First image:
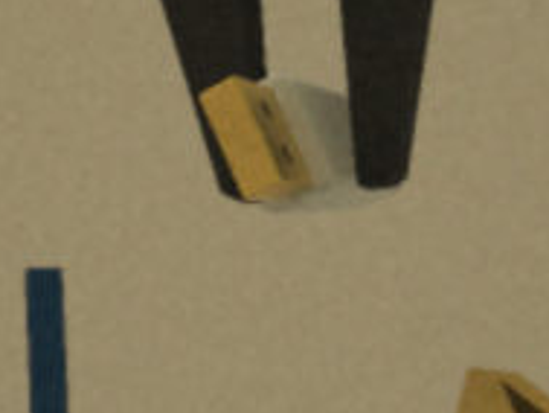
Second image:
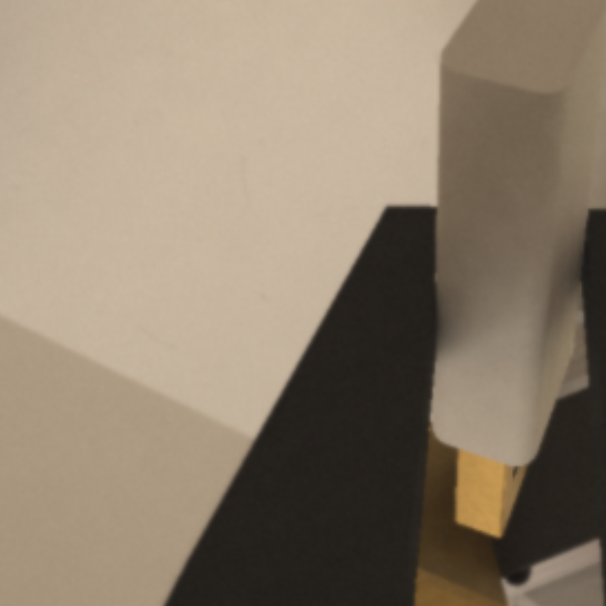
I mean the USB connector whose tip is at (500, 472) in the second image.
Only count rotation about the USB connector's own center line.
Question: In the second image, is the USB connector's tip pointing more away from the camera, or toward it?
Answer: Away

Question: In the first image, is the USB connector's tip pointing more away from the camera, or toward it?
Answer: Toward

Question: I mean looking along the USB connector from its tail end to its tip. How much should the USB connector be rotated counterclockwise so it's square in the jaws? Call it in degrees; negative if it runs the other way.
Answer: 18.8
